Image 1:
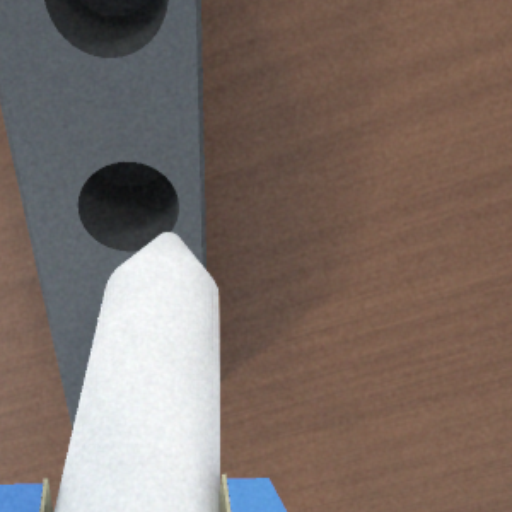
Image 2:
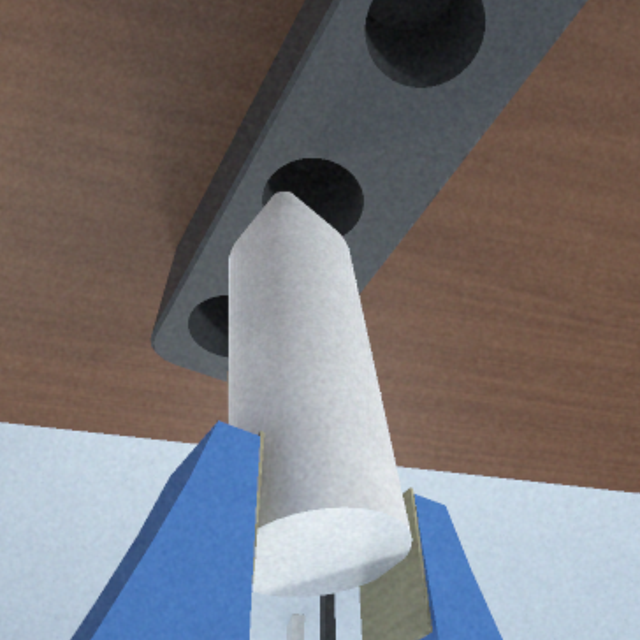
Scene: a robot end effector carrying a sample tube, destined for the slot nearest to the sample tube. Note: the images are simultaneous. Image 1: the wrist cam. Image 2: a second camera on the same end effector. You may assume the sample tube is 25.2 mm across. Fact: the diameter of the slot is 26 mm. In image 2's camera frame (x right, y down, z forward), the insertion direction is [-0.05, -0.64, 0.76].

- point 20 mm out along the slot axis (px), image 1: [128, 250]
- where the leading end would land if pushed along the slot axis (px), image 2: [286, 176]
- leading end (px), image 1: [168, 242]
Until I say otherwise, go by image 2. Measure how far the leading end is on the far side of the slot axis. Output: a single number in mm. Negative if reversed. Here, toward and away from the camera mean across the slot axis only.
-7
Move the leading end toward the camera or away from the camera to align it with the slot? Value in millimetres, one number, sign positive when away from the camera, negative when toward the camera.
7
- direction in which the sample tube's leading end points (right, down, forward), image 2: [-0.16, -0.66, 0.73]
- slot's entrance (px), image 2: [313, 203]
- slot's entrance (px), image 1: [128, 208]
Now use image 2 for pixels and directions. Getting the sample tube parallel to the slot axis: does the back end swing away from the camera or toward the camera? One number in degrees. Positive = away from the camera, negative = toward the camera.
-1.2
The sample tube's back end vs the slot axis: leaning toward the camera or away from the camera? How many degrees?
away, 1.2°
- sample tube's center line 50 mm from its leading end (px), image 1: [151, 393]
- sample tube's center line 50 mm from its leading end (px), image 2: [301, 363]
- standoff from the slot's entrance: 12 mm
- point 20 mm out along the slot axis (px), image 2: [312, 250]
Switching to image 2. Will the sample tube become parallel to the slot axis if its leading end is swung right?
yes
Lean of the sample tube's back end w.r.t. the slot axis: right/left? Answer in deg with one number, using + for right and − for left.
6.1
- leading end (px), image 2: [283, 202]
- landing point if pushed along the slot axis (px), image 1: [166, 218]
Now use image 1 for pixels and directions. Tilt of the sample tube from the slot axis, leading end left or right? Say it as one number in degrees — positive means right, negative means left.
6.0
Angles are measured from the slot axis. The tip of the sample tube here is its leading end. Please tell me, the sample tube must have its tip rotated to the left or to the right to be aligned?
To the left.
